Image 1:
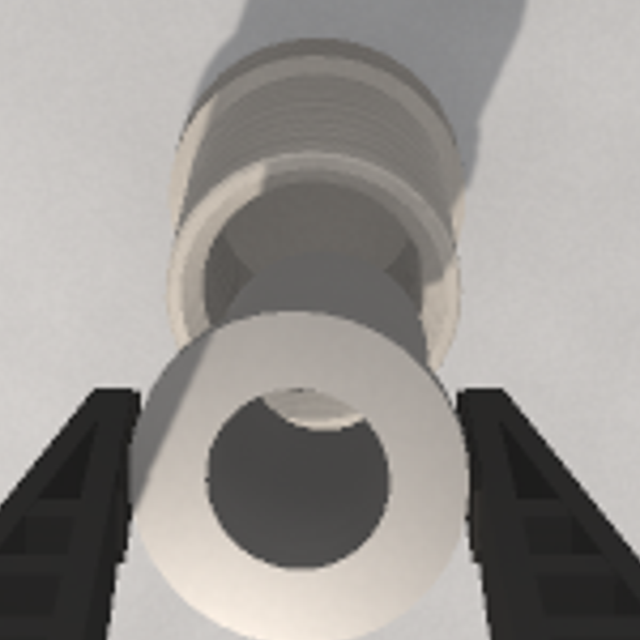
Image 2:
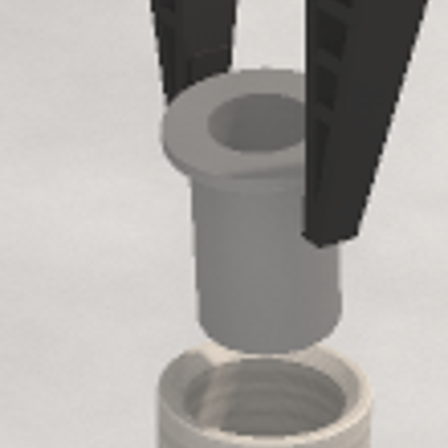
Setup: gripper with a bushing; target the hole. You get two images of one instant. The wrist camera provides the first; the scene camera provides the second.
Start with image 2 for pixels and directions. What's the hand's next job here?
Tilt the bushing's back end 3° right and 6° farther from the camera, pivoting on its tip. Shift the bushing 2 mm closer to the camera. Then slide it straight in.
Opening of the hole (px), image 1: (313, 296)
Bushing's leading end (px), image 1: (323, 354)
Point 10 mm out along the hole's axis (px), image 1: (311, 339)
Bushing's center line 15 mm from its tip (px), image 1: (311, 411)
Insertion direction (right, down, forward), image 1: [0.02, -0.17, 0.98]
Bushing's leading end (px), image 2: (269, 312)
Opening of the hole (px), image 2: (264, 387)
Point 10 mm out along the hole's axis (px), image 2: (266, 321)
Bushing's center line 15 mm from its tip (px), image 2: (265, 217)
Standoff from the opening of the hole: 10 mm
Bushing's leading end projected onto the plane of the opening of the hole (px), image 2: (267, 380)
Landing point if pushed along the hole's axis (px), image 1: (324, 308)
